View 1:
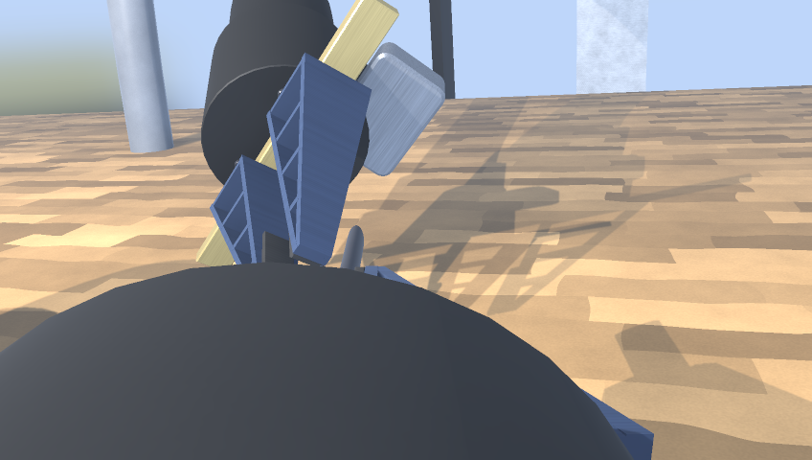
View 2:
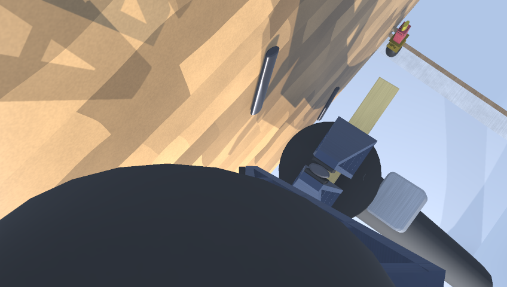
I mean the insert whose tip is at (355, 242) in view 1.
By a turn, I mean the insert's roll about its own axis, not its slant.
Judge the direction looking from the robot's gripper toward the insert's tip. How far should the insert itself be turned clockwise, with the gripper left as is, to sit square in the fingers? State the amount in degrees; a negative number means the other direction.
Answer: -4

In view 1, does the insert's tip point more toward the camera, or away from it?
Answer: Away

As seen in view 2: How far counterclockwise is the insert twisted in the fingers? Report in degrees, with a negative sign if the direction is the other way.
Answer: 4
